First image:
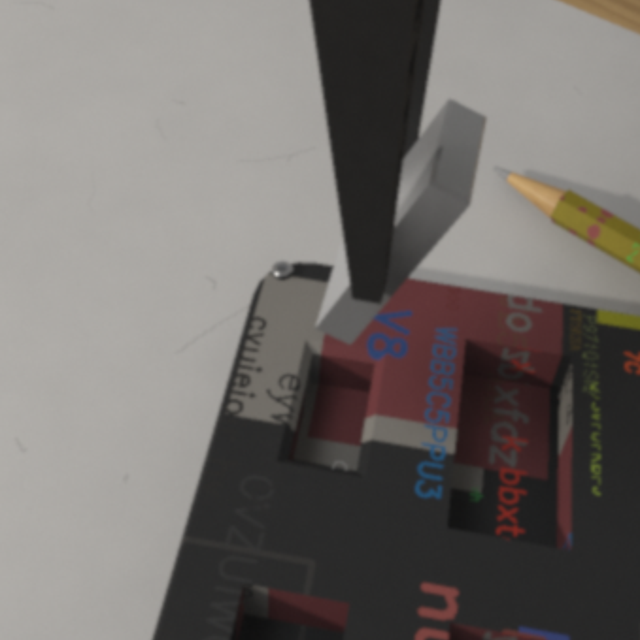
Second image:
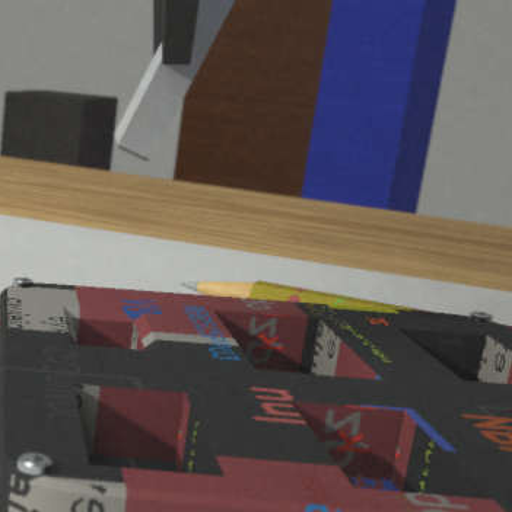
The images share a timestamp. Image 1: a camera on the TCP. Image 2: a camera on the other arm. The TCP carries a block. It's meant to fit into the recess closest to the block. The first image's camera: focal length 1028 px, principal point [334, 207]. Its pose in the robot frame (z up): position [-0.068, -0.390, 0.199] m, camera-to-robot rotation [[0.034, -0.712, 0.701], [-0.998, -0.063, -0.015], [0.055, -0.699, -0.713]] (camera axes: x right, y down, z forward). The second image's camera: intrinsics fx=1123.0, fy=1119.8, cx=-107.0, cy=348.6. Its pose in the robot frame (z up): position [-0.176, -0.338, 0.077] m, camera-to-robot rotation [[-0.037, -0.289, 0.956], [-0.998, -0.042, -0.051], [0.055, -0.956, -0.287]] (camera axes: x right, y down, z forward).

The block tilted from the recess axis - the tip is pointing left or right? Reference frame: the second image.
left

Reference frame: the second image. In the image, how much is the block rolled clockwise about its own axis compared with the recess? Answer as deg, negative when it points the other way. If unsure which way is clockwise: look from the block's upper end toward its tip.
3

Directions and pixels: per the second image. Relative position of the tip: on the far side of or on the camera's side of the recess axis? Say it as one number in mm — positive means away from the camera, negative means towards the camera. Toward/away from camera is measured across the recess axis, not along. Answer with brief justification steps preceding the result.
The second image: tip at [130, 149], recess at [108, 327]
The first image: tip at [343, 295], recess at [333, 404]
Let g be the gap along the axis, d the offset away from the second image's camera, and s the offset to the right in the second image
s ≈ 0.2 mm
In the second image it looks 36.7 mm out along the axis: 0.97 g + 0.25 d = 36.7
In the first image it looks 19.9 mm out along the axis: 0.55 g + 0.82 d - 0.17 s = 19.9
Solving: g = 38.2 mm, d = -1.3 mm
So: -1.3
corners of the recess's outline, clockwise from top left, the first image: [312, 347], [375, 358], [356, 467], [288, 455]
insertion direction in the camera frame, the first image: [-0.05, 0.70, 0.71]
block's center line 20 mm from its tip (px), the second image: [177, 57]
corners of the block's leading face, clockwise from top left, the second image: [115, 138], [140, 150], [145, 161], [119, 148]
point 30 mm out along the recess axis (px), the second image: [124, 188]
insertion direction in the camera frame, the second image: [-0.06, 0.96, 0.29]
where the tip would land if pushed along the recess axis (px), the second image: [109, 329]
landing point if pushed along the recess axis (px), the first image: [332, 411]
